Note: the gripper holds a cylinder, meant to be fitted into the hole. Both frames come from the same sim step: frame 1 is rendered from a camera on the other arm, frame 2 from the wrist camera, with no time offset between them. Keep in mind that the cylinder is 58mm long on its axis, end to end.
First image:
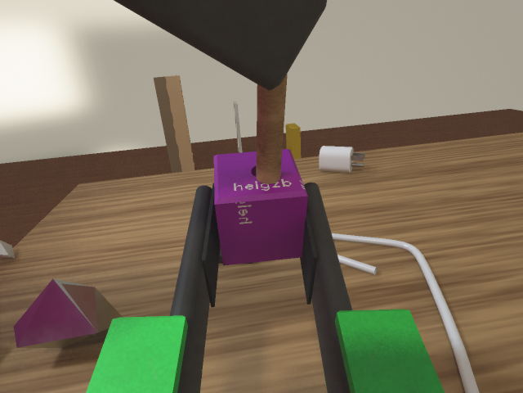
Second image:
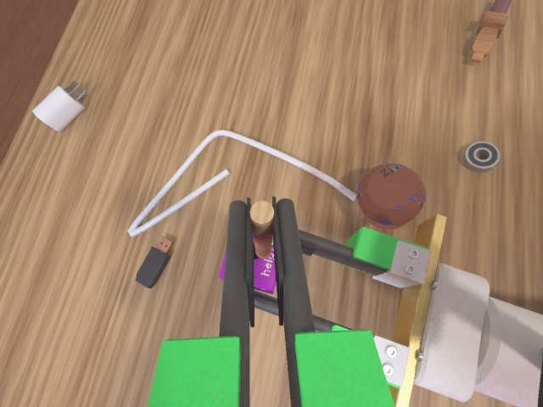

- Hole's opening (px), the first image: x=263, y=170
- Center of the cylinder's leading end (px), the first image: x=268, y=176
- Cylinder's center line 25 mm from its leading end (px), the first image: x=271, y=98
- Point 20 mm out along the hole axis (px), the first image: x=262, y=112
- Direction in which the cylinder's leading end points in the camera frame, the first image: [-0.01, 0.79, 0.62]
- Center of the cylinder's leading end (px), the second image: x=263, y=250
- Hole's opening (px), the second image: x=255, y=251
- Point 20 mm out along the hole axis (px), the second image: x=253, y=242
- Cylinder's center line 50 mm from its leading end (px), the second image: x=262, y=219
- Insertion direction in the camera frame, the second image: [-0.01, 0.30, 0.95]
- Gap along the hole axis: 0.3 mm
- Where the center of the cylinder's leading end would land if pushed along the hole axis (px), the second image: x=263, y=250
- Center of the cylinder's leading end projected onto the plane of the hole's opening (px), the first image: x=268, y=177

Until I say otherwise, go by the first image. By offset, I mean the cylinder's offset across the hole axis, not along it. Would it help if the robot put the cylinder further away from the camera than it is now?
Yes

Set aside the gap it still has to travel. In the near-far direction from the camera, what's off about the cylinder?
It's too near the camera.

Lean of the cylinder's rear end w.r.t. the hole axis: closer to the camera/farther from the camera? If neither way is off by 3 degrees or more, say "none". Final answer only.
none

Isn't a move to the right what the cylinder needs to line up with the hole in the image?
No

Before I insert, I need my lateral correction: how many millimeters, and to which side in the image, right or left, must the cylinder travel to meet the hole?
1.6 mm, left

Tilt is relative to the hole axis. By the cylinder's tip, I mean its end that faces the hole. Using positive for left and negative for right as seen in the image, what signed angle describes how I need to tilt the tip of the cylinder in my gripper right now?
-2°

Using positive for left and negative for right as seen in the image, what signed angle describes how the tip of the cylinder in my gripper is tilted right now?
2°

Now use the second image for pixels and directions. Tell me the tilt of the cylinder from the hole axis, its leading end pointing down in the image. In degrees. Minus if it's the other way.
2

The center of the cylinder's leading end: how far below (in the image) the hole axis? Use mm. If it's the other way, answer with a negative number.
-0.1
